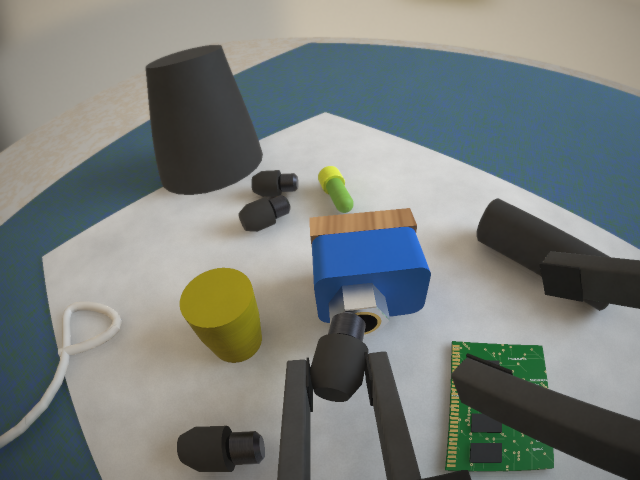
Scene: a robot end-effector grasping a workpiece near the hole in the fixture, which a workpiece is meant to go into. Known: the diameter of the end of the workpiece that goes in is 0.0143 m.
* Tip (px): [349, 319]
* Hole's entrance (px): [360, 324]
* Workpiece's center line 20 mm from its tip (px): [339, 360]
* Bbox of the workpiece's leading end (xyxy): [337, 311, 361, 325]
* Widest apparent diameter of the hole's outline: 34 px
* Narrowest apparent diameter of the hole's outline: 19 px
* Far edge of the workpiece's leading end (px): [350, 325]
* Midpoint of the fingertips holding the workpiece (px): [337, 368]
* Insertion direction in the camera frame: [-0.05, -0.64, 0.77]
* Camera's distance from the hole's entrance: 15.4 cm
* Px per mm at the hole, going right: 2.3
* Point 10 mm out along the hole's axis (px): [363, 343]
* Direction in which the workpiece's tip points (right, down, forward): [0.24, -0.64, 0.73]
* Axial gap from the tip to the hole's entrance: 0.0016 m
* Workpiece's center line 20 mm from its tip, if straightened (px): [355, 360]
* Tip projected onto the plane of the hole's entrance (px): [349, 315]
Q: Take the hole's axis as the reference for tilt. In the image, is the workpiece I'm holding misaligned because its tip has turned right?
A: Yes
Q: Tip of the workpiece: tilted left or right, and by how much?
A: Right by 17°
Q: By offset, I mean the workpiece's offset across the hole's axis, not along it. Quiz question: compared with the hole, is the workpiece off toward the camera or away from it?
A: Toward it
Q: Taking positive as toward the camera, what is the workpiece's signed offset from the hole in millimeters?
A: +7.5 mm
